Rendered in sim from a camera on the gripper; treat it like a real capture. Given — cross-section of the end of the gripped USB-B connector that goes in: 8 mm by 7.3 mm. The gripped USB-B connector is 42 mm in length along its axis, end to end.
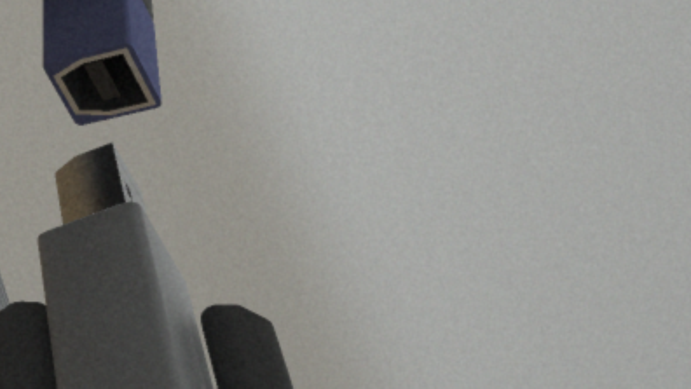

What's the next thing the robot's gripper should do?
Swing the gripped USB-B connector's back end 6 degrees to the left and 8 degrees away from the viewer, pivoting on its tip. Twist it 2 degrees clockwise, as seen from its back end. Move the gripped USB-B connector 1 mm to the right and 1 mm toward the viewer. Then push it straight in.
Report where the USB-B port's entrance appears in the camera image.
[102, 85]
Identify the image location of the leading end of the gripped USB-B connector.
[95, 177]
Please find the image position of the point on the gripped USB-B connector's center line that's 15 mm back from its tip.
[116, 280]
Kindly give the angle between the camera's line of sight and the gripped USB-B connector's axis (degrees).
43
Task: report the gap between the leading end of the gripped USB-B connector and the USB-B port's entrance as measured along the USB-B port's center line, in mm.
13
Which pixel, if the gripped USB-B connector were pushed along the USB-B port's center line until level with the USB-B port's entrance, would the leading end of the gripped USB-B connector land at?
[91, 91]
